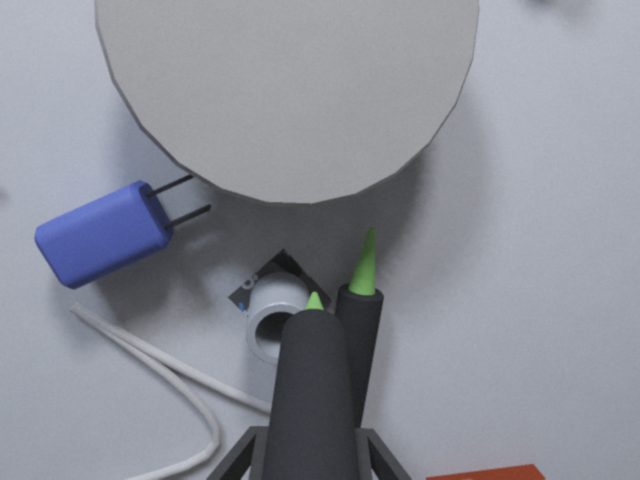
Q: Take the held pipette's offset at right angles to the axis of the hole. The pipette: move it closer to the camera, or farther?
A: Farther

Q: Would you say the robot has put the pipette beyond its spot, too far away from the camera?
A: No

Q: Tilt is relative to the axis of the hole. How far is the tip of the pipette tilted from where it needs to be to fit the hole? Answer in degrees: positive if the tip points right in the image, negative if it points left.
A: +5°

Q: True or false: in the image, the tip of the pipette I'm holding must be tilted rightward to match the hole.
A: False

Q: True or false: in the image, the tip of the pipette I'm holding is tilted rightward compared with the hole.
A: True

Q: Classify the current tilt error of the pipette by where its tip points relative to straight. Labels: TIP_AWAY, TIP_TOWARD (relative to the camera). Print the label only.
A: TIP_TOWARD

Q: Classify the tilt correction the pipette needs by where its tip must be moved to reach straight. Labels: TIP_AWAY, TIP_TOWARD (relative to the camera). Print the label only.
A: TIP_AWAY

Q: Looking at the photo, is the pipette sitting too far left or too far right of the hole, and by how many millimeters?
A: Too far right, 13.1 mm

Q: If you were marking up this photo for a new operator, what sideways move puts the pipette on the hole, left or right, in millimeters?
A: Left, 13.1 mm

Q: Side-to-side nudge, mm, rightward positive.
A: -13.1 mm
